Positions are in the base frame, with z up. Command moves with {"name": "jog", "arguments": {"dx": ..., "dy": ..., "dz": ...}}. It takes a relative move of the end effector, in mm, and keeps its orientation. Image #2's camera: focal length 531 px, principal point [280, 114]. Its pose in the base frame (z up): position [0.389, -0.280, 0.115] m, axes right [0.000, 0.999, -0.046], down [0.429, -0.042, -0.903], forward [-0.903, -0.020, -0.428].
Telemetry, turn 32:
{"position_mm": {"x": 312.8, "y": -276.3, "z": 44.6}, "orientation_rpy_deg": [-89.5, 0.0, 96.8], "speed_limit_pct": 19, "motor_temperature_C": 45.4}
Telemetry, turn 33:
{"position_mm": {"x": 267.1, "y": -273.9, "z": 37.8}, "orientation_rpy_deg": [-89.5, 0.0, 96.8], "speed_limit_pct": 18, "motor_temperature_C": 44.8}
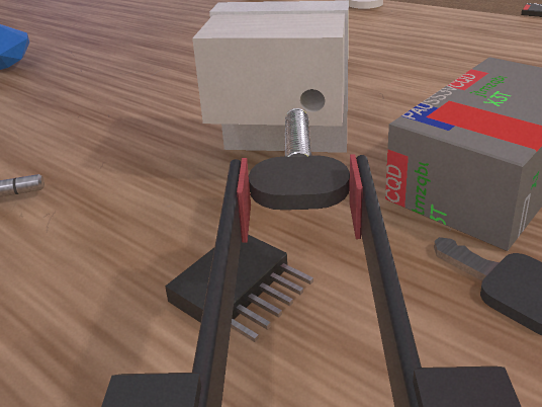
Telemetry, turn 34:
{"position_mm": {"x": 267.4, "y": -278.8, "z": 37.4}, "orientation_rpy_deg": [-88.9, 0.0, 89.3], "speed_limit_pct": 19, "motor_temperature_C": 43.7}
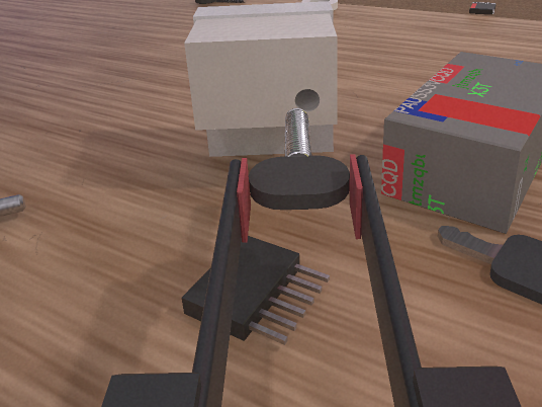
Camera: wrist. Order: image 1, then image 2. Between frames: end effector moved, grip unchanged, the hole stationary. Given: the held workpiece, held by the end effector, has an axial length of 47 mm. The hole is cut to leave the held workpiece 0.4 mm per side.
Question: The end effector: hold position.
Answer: {"name": "jog", "arguments": {"dx": 0.0, "dy": 0.0, "dz": 0.0}}
